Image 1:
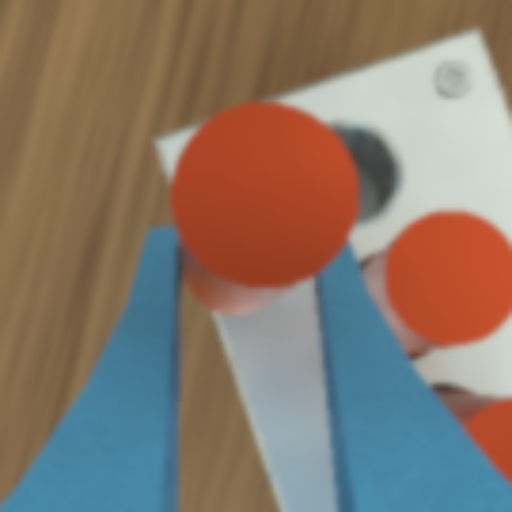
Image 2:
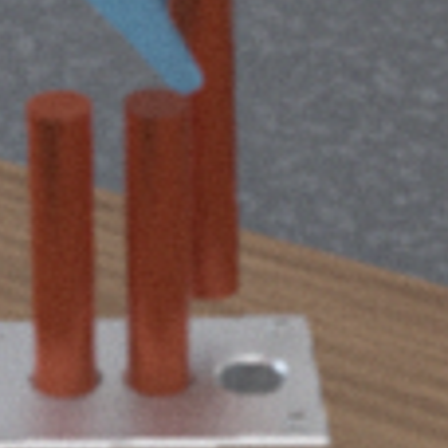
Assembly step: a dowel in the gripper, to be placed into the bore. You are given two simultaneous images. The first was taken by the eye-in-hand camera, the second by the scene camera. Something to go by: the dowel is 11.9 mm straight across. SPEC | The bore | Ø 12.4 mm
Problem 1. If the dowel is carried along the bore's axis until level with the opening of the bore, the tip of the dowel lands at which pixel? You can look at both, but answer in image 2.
(209, 327)
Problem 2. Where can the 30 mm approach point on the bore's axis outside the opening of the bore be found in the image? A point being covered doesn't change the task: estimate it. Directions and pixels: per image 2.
(252, 233)
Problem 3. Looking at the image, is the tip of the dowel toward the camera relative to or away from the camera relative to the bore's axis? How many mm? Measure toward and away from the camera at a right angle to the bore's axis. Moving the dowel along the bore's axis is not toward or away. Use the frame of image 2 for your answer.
Away, 16.5 mm
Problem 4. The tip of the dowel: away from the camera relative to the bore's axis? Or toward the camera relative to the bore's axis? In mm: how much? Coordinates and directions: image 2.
Away, 16.5 mm
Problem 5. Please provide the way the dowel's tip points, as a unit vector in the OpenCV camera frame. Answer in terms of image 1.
[0.04, 0.13, 0.99]
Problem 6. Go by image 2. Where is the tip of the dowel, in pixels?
(209, 284)
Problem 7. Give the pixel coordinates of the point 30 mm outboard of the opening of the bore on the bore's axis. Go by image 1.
(364, 139)
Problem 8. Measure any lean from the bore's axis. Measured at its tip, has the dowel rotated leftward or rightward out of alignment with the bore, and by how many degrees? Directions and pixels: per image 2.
Rightward, 2°
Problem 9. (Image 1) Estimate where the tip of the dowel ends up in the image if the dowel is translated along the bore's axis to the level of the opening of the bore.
(234, 269)
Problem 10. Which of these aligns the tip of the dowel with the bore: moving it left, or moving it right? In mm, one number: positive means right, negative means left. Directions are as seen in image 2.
7.9
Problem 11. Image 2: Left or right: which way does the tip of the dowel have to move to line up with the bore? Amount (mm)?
Right, 7.9 mm
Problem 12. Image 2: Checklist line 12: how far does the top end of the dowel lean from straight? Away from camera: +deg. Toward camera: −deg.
-2°
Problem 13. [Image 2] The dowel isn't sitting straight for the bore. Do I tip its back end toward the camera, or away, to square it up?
Away
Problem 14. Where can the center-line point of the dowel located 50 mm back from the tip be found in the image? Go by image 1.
(246, 235)
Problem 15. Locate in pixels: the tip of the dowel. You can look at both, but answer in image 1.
(233, 264)
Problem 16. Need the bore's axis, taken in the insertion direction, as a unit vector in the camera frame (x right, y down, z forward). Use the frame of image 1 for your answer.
[0.07, 0.15, 0.99]
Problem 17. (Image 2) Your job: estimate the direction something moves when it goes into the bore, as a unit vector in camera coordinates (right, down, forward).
[0.05, 0.90, 0.42]
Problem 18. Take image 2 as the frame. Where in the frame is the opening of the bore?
(251, 375)
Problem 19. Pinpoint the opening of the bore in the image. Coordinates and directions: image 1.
(347, 174)
